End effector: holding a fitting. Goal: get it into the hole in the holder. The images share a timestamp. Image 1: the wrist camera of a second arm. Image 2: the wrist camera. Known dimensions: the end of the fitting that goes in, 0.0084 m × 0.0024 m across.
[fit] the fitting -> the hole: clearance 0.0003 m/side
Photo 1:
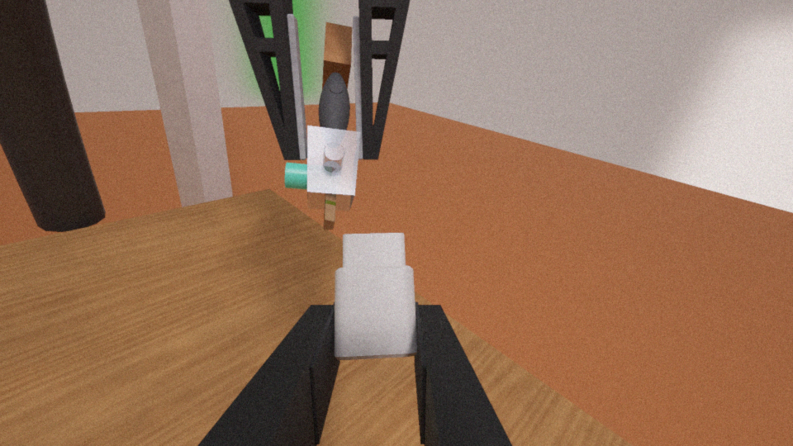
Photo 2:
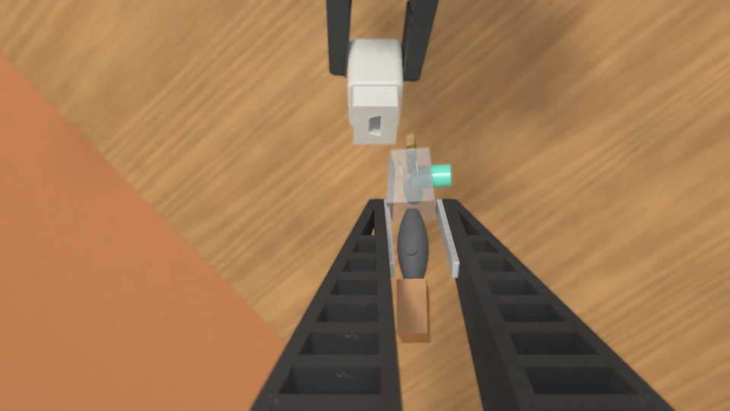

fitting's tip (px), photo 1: (329, 225)
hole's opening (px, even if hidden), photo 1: (373, 243)
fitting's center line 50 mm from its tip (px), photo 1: (336, 60)
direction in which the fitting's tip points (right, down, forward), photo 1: [0.02, 0.95, -0.32]
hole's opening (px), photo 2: (375, 126)
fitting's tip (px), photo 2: (411, 140)
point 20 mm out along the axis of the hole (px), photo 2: (375, 185)
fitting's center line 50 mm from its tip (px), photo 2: (413, 311)
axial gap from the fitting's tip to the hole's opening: 4.7 mm
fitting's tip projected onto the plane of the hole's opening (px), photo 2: (410, 127)
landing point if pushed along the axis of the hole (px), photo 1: (328, 244)

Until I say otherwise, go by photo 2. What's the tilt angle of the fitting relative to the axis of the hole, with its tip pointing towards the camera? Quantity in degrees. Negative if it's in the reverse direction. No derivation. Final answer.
3

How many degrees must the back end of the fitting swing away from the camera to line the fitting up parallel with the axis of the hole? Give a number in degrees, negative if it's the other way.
-3

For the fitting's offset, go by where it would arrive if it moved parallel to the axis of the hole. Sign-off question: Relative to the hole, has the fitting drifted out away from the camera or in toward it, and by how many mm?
Out away from the camera, 1.2 mm

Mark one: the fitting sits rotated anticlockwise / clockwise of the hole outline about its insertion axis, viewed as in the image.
anticlockwise

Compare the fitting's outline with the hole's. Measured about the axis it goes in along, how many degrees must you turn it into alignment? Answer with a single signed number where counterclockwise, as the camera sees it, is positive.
-10 degrees
